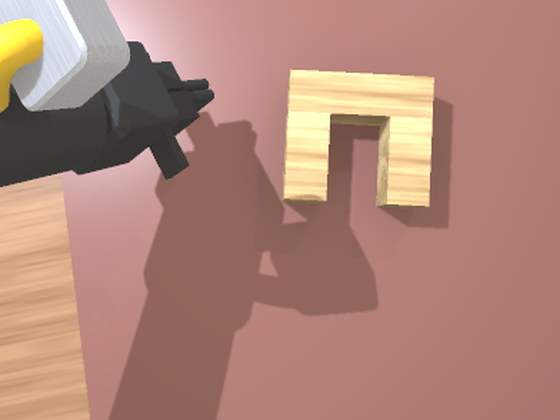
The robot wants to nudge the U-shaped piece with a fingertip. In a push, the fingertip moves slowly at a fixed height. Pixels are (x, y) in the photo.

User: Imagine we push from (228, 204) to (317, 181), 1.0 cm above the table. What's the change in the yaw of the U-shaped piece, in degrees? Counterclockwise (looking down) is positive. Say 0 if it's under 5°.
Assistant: 17

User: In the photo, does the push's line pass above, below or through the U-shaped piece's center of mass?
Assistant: Below it
